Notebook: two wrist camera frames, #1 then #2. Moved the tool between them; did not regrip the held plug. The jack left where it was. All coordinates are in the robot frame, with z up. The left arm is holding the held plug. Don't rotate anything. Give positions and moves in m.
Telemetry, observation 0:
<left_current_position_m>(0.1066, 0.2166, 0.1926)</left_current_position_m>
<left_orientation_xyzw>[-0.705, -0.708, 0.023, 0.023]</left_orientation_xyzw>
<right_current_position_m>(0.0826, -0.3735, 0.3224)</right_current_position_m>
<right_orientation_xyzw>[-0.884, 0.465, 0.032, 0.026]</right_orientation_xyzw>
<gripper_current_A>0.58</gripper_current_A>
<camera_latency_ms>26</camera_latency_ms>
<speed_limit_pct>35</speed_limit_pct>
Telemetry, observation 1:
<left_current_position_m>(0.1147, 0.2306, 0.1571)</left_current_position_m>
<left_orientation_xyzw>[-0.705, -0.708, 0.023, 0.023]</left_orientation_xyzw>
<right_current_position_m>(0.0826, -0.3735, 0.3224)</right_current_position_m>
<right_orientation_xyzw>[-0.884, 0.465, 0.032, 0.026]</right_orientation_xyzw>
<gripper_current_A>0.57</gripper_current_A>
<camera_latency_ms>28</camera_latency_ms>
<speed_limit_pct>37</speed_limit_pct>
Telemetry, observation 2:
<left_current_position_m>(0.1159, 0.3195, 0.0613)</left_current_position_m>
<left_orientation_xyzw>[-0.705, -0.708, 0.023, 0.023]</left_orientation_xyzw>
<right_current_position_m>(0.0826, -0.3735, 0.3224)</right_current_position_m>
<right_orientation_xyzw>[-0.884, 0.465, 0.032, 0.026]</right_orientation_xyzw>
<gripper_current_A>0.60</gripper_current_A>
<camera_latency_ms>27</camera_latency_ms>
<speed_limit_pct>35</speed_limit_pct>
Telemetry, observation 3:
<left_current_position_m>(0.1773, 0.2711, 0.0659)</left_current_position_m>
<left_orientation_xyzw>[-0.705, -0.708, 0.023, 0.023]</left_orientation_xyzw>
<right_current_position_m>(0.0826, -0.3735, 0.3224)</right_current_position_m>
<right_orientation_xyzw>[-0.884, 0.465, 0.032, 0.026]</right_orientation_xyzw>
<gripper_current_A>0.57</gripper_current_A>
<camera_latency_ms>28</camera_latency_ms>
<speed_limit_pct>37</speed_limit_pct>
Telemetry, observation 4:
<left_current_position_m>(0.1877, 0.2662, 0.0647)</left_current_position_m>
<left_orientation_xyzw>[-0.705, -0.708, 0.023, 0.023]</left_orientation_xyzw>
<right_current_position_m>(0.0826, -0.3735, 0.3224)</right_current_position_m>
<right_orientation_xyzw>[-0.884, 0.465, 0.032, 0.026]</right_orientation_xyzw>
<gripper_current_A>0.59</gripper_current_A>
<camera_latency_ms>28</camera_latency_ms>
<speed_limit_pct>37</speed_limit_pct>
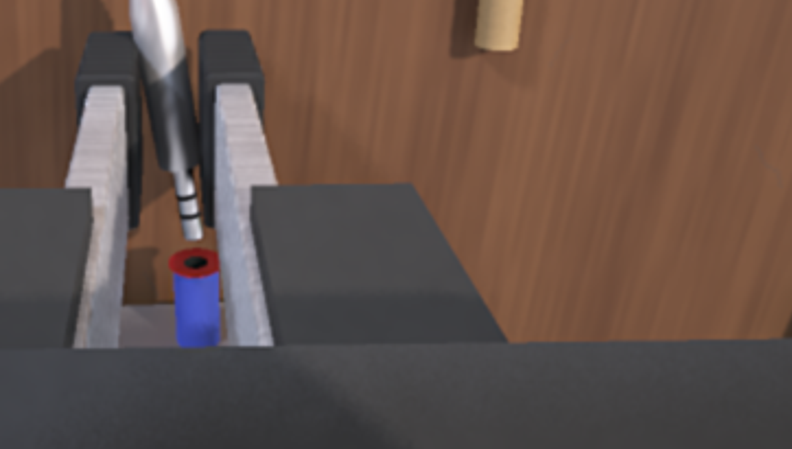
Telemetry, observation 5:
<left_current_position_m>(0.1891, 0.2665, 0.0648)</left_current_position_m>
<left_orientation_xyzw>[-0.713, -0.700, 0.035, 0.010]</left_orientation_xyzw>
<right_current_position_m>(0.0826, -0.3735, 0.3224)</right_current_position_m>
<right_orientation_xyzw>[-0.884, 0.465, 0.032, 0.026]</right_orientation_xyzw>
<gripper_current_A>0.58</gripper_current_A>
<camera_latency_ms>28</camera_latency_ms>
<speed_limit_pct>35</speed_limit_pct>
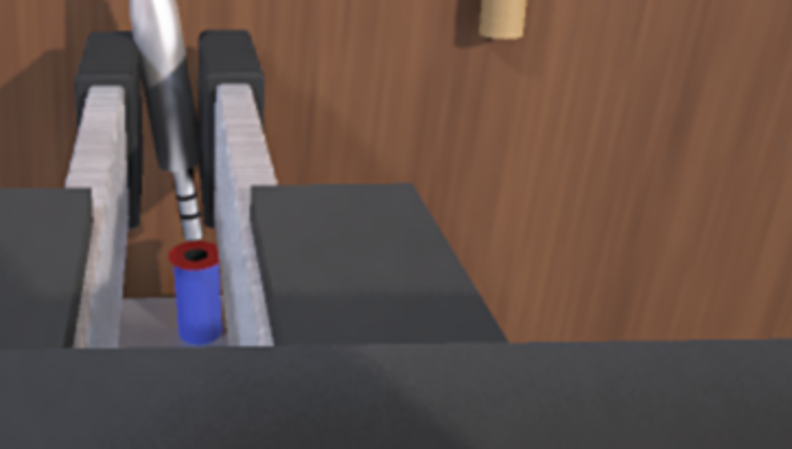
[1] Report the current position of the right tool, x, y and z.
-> (0.0826, -0.3735, 0.3224)
